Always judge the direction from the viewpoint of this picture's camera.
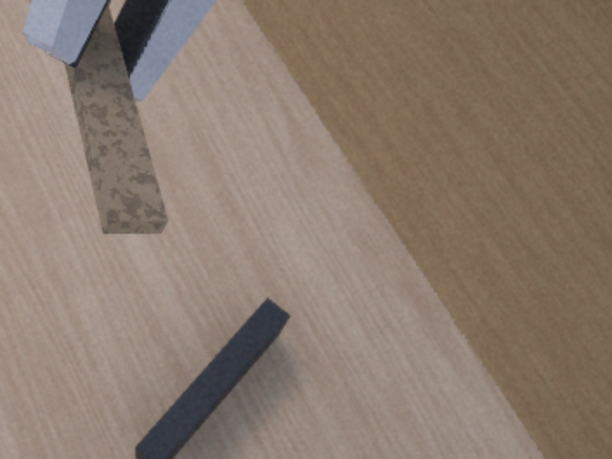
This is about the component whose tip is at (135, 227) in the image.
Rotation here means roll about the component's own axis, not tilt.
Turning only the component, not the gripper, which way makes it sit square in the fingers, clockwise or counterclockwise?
clockwise
